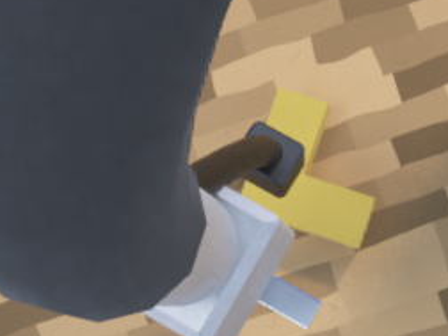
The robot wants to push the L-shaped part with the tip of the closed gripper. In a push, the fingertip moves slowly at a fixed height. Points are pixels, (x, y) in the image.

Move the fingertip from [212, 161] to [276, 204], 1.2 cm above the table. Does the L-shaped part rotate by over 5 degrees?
Yes
